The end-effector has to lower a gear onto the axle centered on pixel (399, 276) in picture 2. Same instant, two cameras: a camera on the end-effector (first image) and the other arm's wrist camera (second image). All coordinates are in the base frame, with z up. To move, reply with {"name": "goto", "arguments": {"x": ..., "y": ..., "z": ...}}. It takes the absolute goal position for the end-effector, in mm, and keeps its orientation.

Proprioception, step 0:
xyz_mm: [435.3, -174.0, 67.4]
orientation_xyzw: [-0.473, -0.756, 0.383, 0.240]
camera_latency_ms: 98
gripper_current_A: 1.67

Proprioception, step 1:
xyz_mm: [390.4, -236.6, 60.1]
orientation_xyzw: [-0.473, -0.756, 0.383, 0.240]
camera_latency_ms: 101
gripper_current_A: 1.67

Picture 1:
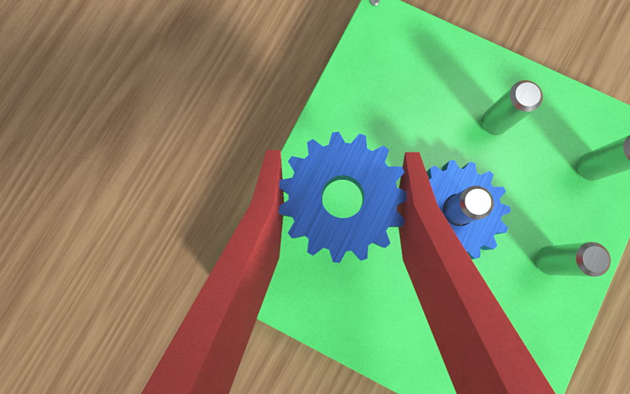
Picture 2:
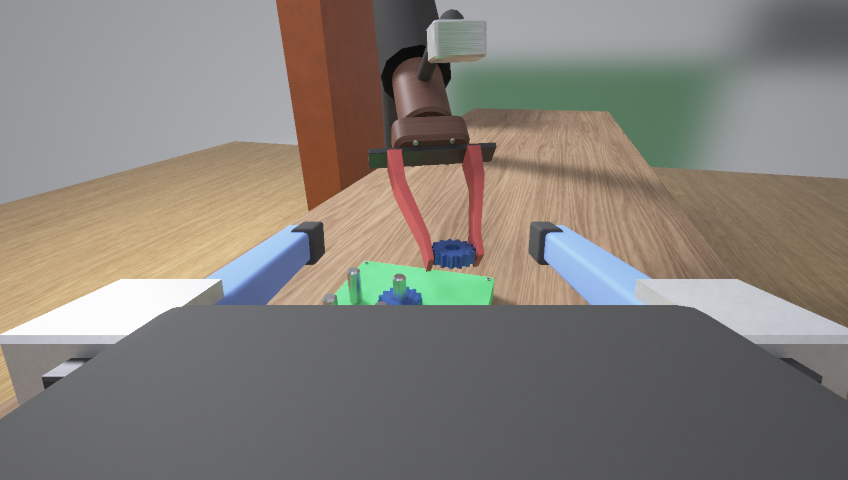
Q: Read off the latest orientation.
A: [-0.473, -0.756, 0.383, 0.240]
